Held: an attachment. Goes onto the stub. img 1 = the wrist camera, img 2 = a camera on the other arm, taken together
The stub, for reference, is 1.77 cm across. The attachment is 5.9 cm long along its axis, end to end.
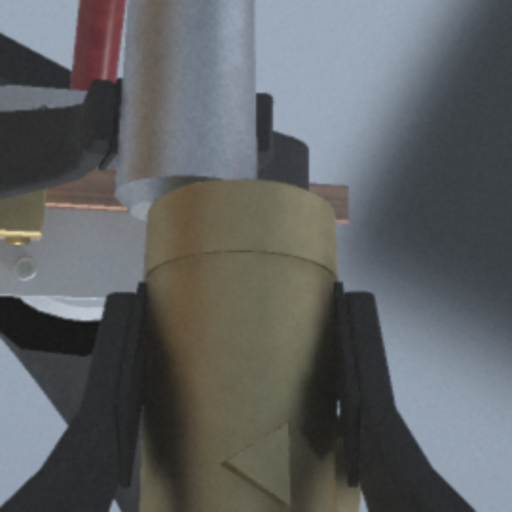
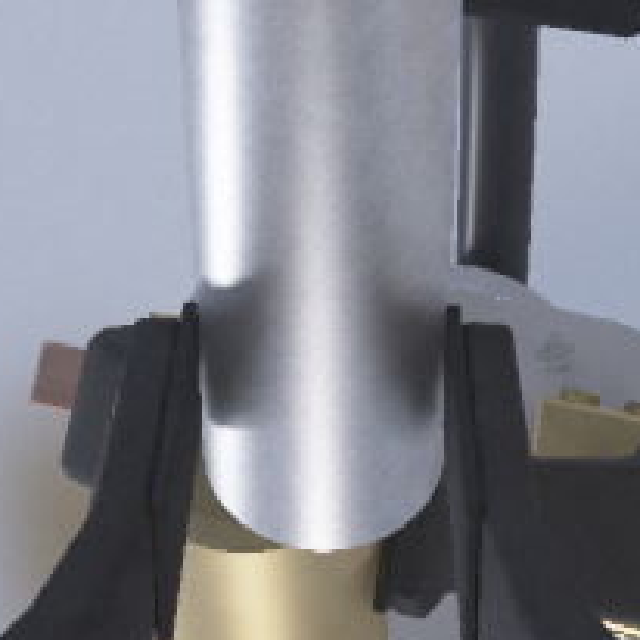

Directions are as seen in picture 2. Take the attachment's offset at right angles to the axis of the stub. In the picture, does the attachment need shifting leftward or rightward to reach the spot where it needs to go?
It needs shifting rightward.
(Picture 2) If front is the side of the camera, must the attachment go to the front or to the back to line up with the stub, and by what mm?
To the front, 6 mm.
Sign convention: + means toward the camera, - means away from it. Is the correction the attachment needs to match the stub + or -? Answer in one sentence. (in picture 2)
The correction is +.
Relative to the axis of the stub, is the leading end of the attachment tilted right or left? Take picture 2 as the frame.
Left
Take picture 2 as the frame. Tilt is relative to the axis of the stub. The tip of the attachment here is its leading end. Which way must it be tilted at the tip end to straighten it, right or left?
right
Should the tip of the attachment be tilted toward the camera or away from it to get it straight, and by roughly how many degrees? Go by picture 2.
Away from the camera, 7°
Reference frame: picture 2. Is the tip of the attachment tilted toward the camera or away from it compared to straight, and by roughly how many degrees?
Toward the camera, 7°
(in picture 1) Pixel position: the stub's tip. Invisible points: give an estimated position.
(185, 212)
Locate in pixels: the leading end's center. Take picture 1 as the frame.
(241, 215)
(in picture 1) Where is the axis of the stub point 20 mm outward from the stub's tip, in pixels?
(180, 391)
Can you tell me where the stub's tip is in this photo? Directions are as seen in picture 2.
(324, 460)
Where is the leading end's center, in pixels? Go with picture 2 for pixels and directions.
(252, 410)
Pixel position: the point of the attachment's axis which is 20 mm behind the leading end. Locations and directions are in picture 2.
(269, 555)
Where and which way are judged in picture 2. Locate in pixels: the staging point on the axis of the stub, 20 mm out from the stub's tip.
(326, 637)
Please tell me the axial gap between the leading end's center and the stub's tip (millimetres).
1
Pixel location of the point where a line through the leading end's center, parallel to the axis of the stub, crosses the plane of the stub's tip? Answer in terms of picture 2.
(252, 396)
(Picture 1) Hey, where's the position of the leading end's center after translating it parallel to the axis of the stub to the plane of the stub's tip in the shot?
(241, 203)
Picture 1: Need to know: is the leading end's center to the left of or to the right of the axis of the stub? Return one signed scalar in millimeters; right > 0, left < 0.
7
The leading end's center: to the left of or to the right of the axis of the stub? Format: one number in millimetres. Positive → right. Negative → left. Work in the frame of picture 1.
7
